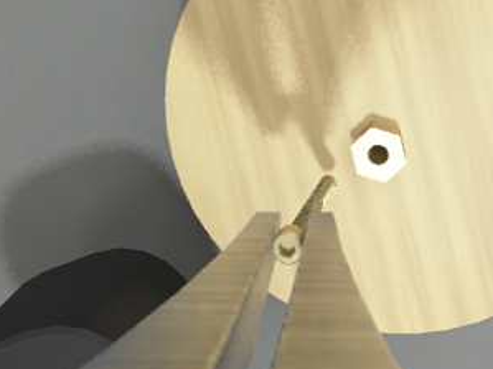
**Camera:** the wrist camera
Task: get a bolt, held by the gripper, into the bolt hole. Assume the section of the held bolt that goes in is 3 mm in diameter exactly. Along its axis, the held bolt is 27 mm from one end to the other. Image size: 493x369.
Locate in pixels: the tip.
(328, 182)
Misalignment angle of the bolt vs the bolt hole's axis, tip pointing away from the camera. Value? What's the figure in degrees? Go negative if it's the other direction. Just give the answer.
3
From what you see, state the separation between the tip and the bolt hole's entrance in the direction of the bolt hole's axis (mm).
0.3 mm
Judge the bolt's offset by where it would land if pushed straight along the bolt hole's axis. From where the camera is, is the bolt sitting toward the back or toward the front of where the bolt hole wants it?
back
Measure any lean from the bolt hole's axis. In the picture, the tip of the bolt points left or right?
right
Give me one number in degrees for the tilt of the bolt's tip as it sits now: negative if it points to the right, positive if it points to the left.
-6°
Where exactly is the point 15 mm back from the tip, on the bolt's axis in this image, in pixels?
(307, 215)
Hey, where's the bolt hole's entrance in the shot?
(378, 155)
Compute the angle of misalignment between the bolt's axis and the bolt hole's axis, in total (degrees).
7 deg
